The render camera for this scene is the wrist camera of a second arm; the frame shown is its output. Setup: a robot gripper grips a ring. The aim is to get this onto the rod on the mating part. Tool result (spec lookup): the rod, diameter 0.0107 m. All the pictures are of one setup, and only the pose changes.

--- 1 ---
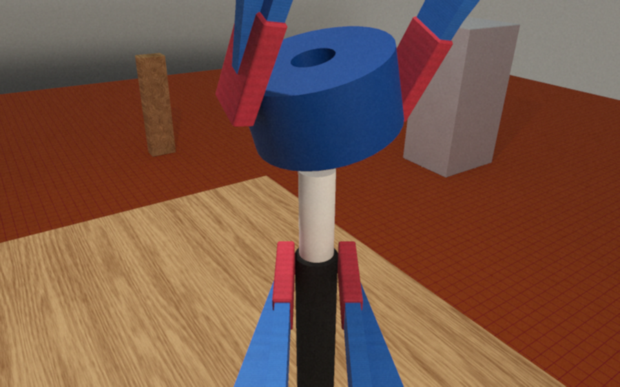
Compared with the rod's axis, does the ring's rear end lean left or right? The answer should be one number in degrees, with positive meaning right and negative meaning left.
-12

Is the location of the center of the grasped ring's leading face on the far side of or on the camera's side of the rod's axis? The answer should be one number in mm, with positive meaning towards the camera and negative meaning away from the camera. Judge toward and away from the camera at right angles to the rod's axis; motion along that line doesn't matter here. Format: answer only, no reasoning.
3
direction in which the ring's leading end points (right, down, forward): [0.21, 0.78, 0.58]

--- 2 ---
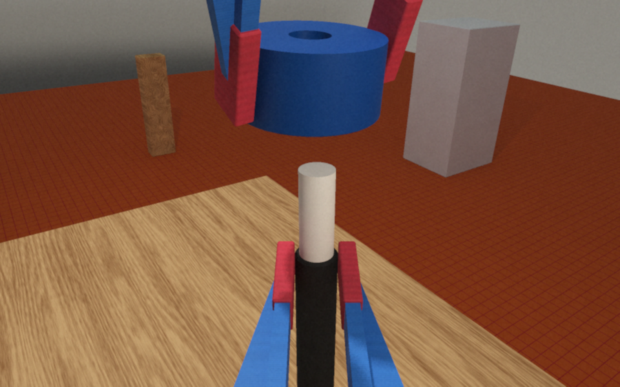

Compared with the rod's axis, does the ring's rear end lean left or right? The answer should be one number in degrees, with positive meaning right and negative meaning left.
2

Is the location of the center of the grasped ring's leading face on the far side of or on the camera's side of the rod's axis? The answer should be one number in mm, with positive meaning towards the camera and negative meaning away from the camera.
-4
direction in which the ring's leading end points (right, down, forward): [-0.04, 0.87, 0.50]

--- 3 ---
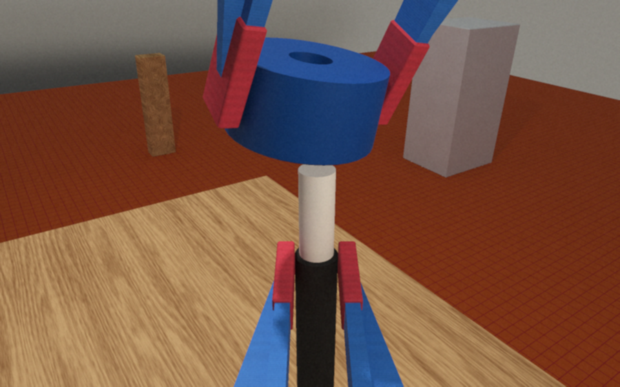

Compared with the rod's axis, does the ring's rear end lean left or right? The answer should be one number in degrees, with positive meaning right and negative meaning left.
9

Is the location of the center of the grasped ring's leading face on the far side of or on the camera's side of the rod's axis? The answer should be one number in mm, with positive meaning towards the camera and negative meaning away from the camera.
3
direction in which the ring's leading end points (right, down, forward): [-0.16, 0.87, 0.48]

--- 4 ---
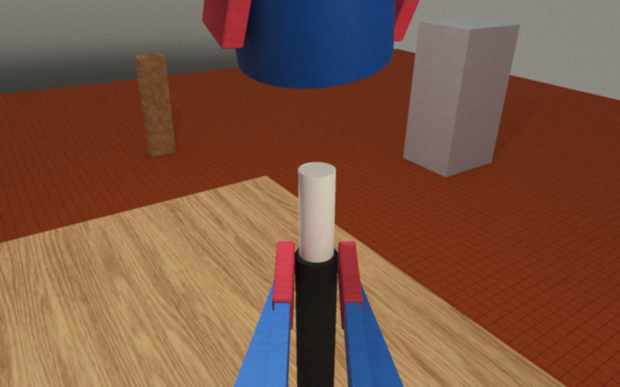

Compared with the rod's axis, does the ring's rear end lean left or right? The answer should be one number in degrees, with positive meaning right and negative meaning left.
-4

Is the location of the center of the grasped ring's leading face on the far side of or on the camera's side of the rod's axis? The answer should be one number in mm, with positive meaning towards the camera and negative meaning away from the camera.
-1
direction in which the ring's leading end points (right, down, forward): [0.07, 0.78, 0.62]

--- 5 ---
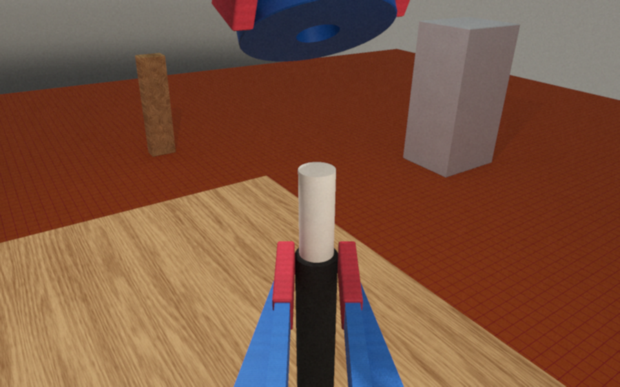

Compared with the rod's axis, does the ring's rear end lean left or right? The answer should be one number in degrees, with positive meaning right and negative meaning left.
-11

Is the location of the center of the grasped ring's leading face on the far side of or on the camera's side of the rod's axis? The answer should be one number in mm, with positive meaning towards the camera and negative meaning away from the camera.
0
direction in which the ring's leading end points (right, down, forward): [0.19, 0.98, -0.03]

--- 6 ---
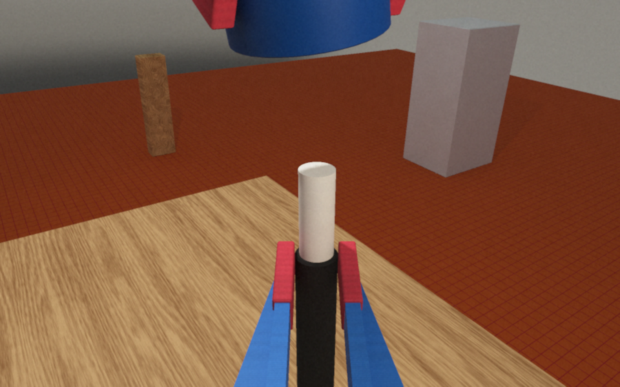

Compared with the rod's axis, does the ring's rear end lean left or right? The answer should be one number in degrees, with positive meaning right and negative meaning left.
-7

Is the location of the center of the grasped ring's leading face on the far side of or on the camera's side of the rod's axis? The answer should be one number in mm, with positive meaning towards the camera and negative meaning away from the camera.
2
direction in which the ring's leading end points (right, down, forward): [0.13, 0.84, 0.53]

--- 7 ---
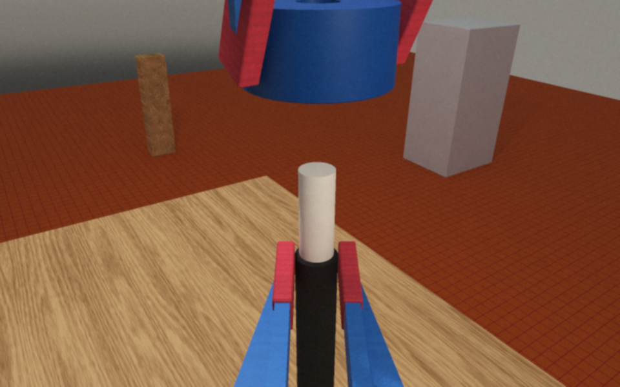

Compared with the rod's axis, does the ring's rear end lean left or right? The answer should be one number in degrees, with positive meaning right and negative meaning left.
0

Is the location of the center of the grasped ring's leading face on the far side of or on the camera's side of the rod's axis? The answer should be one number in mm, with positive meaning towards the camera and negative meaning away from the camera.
0
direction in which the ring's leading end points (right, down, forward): [0.00, 0.89, 0.45]

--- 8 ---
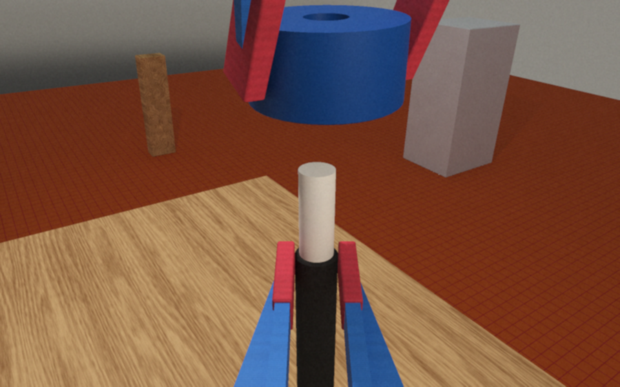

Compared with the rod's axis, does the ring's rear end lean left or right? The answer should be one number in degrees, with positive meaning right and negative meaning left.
0

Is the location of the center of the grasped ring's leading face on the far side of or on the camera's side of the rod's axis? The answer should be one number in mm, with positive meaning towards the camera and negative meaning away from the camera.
3
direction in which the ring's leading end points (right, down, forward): [0.01, 0.87, 0.48]
